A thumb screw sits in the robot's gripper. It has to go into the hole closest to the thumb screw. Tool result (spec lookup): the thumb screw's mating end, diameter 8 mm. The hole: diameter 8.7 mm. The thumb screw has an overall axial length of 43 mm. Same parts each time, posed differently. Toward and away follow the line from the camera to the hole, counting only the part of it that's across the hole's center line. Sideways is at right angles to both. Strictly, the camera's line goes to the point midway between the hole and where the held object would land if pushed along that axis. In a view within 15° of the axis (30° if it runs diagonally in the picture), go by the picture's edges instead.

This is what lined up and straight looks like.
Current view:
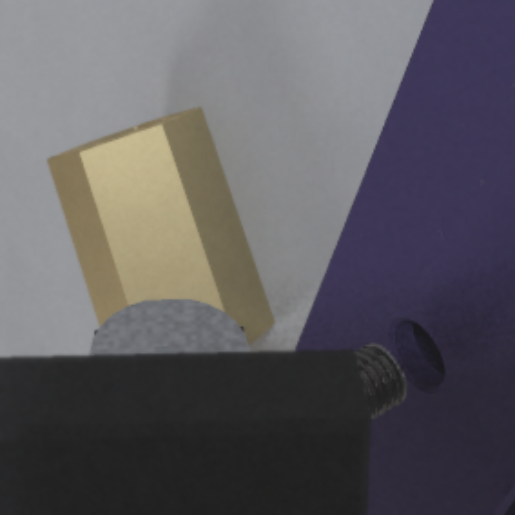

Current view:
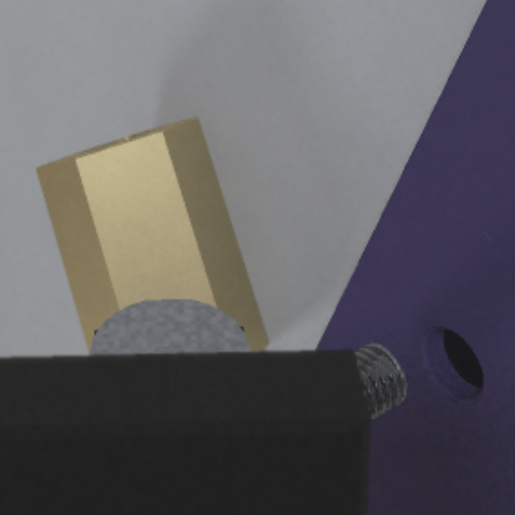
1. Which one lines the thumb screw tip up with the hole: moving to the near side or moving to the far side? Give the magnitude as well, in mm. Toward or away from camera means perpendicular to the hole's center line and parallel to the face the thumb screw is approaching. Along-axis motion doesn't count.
6 mm to the near side
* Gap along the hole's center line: 5 mm
